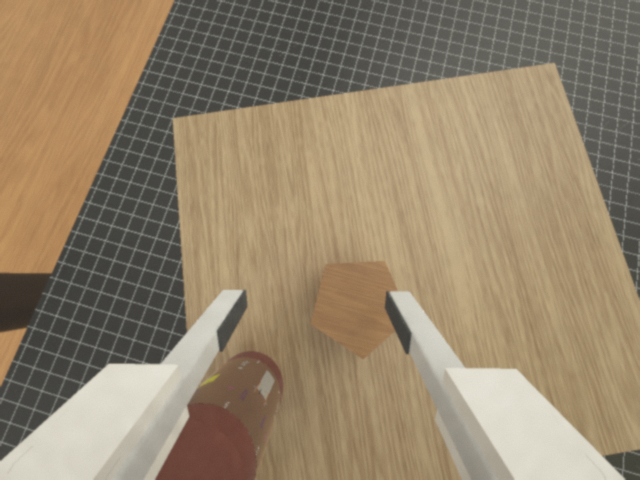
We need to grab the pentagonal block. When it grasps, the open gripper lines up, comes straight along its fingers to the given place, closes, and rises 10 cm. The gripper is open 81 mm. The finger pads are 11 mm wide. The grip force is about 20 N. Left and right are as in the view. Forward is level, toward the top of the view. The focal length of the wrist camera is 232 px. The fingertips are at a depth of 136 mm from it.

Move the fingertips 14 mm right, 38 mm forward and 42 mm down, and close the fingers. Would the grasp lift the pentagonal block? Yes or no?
No

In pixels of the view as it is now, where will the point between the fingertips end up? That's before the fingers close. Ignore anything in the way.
(334, 243)
